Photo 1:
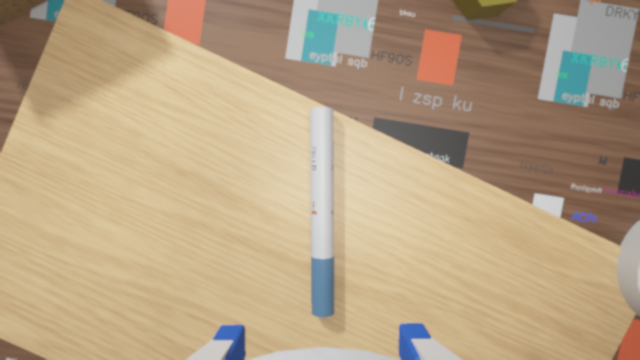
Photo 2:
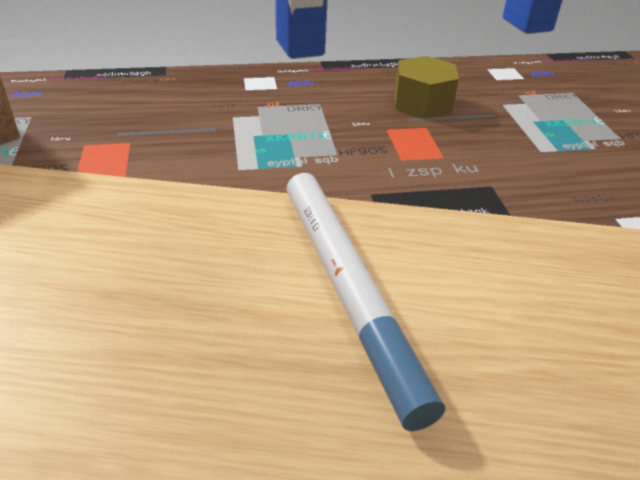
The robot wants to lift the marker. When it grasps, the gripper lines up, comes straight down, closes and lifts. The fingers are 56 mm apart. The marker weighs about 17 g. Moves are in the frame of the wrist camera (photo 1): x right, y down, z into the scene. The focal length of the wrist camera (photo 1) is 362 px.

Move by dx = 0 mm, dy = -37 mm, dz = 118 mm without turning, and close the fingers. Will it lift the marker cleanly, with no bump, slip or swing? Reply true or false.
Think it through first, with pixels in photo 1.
Open fingertips: (279, 212) and (360, 211)
Their height above the table: 5 mm
Way in: clear.
The fingers overlap it by 11 mm from their tips.
Width at the pads: 15 mm
Once gripped, the pads press on it head-on.
Weight: about 17 g
Center of mass: (322, 212), 0 mm horizontally from the middle of where it's gripped
The pads can hold that.
Answer: true
